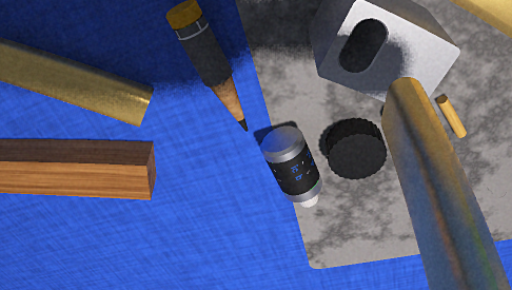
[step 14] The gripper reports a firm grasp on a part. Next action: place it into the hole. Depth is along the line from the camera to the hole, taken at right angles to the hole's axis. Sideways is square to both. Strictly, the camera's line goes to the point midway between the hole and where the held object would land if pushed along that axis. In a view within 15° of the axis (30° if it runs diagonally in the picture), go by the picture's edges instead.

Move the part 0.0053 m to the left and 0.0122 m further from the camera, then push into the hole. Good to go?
Not yet. That move goes the wrong way. Turn the part 21 degrees clockwise, as seen from its back end. Move the part 0.0053 m to the left and 0.0122 m nearer to the camera. Then slide it straight in.
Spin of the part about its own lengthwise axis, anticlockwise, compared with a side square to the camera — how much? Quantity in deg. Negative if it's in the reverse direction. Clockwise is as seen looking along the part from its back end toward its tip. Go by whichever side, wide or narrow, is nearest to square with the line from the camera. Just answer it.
-31
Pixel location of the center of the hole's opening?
x=362, y=47
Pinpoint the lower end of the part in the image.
x=401, y=107
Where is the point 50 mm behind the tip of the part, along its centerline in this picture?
x=435, y=193
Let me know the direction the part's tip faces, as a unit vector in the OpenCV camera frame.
[0.00, -0.77, 0.63]
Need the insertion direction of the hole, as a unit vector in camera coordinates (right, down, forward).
[0.00, -0.77, 0.63]
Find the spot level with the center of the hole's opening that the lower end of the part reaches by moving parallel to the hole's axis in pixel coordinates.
x=382, y=63
